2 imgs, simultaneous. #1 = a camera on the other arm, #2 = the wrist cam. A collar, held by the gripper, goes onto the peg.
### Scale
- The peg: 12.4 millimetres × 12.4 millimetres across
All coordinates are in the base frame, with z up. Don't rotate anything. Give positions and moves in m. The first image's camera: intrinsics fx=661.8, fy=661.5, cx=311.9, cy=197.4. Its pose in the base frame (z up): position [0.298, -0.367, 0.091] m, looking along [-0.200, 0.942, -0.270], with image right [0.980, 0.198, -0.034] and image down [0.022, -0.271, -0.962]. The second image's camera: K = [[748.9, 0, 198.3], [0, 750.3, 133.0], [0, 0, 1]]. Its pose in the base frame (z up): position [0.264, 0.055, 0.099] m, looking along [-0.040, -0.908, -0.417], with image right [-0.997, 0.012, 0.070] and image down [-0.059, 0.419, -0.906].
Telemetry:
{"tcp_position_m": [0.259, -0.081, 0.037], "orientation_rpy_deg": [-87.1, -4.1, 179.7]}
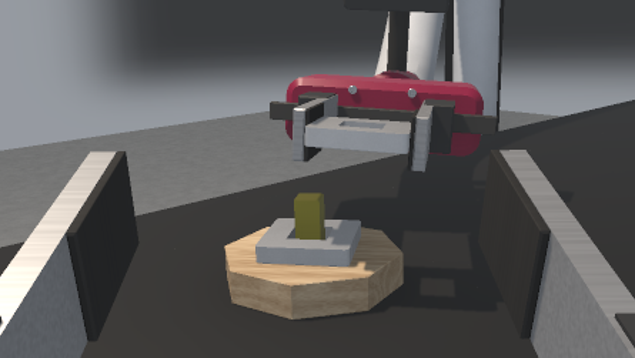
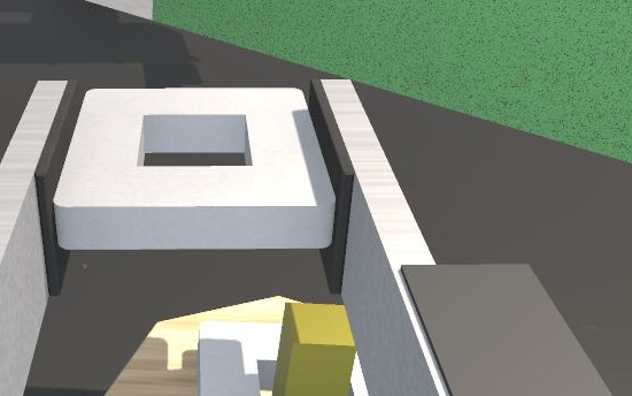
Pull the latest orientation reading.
[-87.1, -4.1, 179.7]
